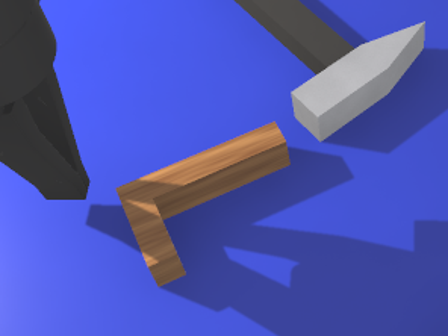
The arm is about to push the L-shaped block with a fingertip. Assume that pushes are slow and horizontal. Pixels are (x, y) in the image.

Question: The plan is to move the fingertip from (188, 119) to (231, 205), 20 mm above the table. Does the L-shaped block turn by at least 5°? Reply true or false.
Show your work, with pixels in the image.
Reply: In the image, it goes mostly down.
The center of mass is at (192, 194). Projected to the push's height, it's at (189, 187).
The push's line passes right of the center of mass.
Pushing down, right of the center of mass, turns it clockwise.
Answer: true
